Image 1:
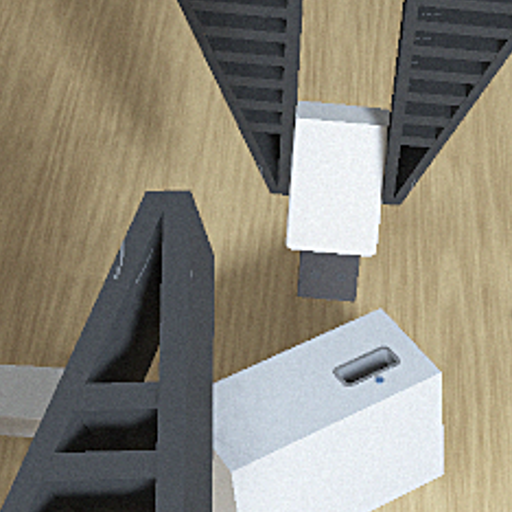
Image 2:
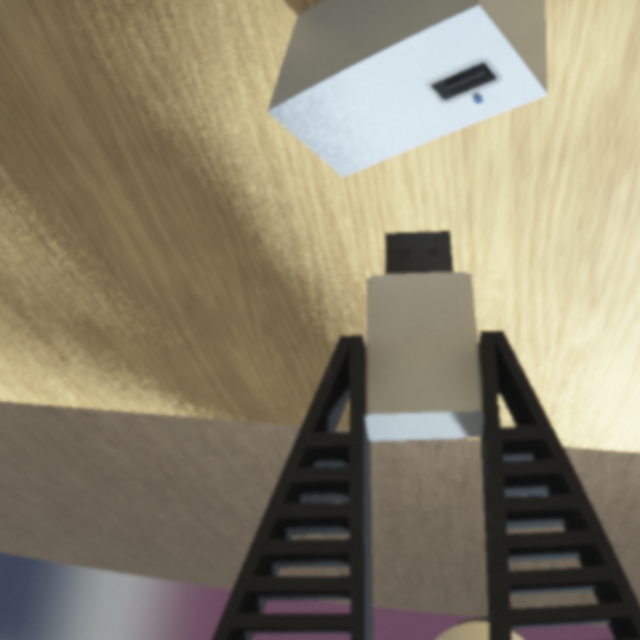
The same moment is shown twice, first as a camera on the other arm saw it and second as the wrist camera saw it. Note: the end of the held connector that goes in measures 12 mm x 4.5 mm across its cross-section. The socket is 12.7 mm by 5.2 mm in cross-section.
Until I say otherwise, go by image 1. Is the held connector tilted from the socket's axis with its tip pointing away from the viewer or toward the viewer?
toward
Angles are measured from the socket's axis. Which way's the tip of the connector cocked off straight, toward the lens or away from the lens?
Toward
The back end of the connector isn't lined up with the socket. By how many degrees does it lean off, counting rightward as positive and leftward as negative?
+8°
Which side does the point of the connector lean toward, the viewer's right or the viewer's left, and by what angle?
The viewer's left, 8°
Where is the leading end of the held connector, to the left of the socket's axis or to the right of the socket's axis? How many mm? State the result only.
7.3 mm left
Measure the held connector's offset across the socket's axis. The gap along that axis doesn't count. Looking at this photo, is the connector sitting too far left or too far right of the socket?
It's sitting too far left.
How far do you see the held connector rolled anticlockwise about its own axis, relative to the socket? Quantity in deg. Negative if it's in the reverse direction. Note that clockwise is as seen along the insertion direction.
-33
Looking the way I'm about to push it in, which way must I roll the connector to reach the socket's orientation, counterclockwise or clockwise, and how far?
Counterclockwise, 33°.
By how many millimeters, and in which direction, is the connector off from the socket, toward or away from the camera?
10.4 mm toward the camera
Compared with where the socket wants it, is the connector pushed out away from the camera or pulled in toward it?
Pulled in
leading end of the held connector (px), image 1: (326, 294)
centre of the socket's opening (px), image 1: (366, 366)
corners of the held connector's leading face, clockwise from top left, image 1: (298, 285), (356, 290), (355, 302), (296, 297)
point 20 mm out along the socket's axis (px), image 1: (362, 299)
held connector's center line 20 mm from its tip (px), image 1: (334, 208)
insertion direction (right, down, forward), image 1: [0.06, 0.72, 0.69]
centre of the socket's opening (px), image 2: (463, 81)
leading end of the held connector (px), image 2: (417, 239)
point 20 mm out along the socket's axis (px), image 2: (457, 154)
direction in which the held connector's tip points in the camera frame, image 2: [0.00, -0.84, 0.55]
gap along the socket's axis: 31.6 mm
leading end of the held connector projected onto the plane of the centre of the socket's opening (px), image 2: (432, 118)
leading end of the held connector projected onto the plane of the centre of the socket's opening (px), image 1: (335, 402)
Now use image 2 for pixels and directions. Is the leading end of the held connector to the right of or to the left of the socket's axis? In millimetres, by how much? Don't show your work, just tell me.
5.4 mm left
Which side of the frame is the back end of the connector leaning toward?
Right
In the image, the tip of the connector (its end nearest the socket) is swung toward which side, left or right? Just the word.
left
